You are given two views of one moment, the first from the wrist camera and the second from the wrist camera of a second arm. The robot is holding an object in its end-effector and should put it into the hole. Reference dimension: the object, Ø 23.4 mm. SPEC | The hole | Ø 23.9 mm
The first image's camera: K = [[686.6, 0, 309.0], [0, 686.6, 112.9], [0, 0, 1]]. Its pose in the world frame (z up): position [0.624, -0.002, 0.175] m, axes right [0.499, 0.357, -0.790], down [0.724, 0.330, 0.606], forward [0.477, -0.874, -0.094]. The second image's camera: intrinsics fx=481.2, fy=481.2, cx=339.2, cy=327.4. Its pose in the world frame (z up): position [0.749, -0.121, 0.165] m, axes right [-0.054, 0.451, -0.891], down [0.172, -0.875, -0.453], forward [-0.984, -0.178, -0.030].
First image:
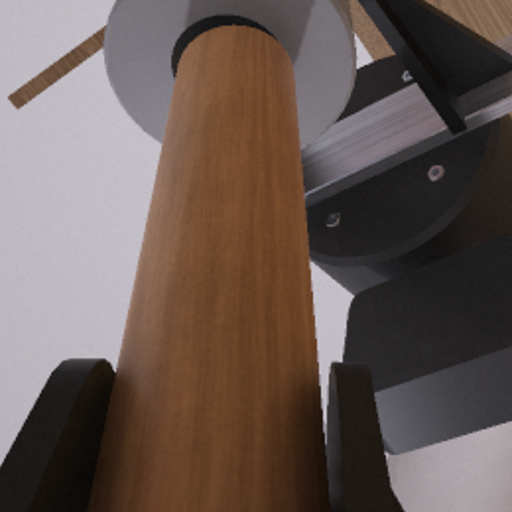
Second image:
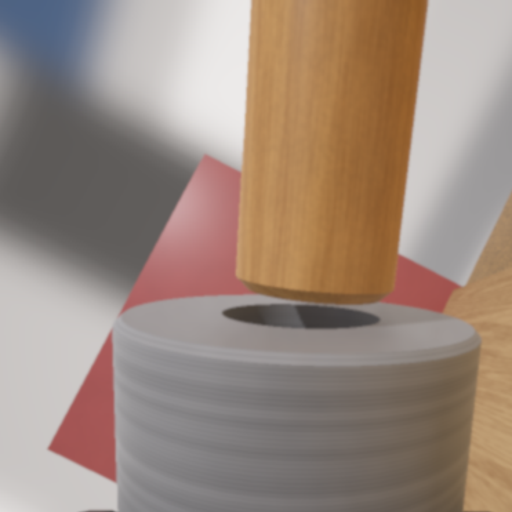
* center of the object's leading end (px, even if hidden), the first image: (236, 73)
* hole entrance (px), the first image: (229, 67)
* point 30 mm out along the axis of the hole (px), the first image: (213, 153)
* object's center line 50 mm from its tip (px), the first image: (226, 249)
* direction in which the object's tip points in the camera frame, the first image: [-0.06, -0.55, 0.84]
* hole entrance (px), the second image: (302, 314)
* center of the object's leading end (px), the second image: (314, 292)
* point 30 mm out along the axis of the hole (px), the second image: (310, 104)
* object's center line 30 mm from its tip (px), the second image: (333, 76)
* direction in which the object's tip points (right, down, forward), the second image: [-0.10, 0.97, 0.20]
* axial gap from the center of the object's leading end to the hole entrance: 3.5 mm
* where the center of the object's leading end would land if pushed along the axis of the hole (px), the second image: (313, 315)
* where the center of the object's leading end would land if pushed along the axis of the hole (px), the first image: (237, 65)
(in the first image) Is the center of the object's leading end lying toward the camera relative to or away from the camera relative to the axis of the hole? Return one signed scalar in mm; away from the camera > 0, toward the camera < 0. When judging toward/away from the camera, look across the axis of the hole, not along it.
-0.9
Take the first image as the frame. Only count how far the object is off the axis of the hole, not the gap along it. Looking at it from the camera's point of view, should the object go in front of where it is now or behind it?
behind
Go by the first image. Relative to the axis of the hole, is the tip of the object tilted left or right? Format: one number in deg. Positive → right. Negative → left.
-2.9
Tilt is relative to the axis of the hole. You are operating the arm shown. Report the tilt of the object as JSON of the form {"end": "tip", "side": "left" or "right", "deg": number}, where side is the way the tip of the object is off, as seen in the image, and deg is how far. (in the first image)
{"end": "tip", "side": "left", "deg": 2.9}
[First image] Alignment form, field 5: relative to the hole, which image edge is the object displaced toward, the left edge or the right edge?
Right edge
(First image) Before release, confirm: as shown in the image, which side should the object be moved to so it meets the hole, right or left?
Left
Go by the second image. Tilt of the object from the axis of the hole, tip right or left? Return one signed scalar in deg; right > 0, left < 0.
-2.3
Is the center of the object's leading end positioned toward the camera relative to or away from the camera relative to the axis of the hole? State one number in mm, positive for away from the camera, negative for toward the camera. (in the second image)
-0.7
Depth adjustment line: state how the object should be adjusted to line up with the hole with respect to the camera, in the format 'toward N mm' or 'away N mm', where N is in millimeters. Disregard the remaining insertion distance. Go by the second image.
away 0.7 mm
